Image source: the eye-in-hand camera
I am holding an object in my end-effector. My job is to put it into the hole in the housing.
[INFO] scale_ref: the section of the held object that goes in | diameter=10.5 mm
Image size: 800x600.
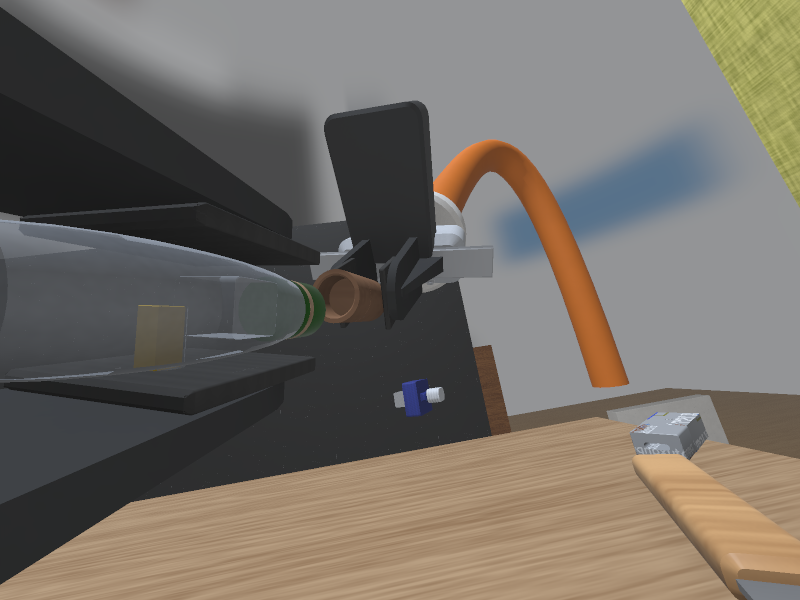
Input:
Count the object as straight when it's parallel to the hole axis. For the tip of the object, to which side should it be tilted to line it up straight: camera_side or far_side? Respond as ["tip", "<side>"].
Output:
["tip", "camera_side"]
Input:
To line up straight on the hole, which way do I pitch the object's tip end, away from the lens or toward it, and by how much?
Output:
Toward the lens, 2°
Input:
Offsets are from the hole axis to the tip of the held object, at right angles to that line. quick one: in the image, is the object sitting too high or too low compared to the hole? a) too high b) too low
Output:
b
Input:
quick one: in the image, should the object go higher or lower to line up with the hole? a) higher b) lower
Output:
a
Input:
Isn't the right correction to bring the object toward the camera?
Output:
No
